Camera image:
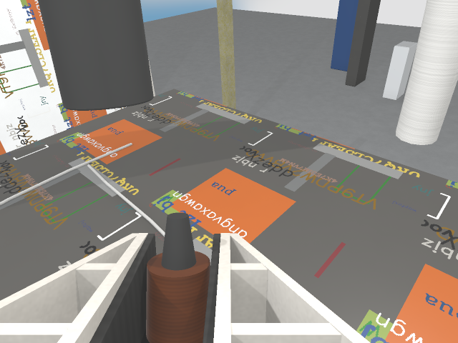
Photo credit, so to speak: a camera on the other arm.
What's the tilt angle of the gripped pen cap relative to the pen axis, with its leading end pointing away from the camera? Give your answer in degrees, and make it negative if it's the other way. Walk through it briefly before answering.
Leading end at [110, 102]
10 mm back along its center line: [99, 44]
If it were straight, that would be at [107, 45]
The difference has a component of 2.4 px toward the camera
At about 1.33 px/mm, that's 2.4 / 1.33 = 1.8 mm
Its tail end leans asin(1.8 / 10) = 10° that way, so its leading end points away from the camera
So: 10

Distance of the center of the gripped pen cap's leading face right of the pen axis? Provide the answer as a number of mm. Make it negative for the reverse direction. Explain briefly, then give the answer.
Leading end at [110, 102], pen at [177, 215]
Gap along the axis ≈ 20.2 mm
Pushed straight on, it lands at [116, 208]
Its miss has a component of 61.2 px left
Scale that way ≈ 5.52 px/mm
Offset = 61.2 / 5.52 = 11.1 mm
So: -11.1

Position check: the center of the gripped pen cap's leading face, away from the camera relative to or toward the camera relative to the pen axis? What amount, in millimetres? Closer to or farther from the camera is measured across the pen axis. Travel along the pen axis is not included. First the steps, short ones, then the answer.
Leading end at [110, 102], pen at [177, 215]
Gap along the axis ≈ 20.2 mm
Pushed straight on, it lands at [116, 208]
Its miss has a component of 11.3 px away from the camera
Scale that way ≈ 1.5 px/mm
Offset = 11.3 / 1.5 = 7.5 mm
So: Away, 7.5 mm

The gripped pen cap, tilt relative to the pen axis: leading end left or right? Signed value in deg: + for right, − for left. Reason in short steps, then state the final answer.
Leading end at [110, 102]
10 mm back along its center line: [99, 44]
If it were straight, that would be at [107, 45]
The difference has a component of 6.7 px left
At about 6.07 px/mm, that's 6.7 / 6.07 = 1.1 mm
Its tail end leans asin(1.1 / 10) = 6° that way, so its leading end points right
So: 6
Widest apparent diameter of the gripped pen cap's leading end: 90 px
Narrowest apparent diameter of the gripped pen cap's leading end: 12 px
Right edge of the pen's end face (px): [188, 214]
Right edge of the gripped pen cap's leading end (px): [153, 98]
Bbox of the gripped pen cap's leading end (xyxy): [64, 95, 153, 111]
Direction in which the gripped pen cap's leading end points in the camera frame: [0.06, 0.93, 0.37]
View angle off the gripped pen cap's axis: 82°
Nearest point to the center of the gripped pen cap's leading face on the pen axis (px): [175, 101]
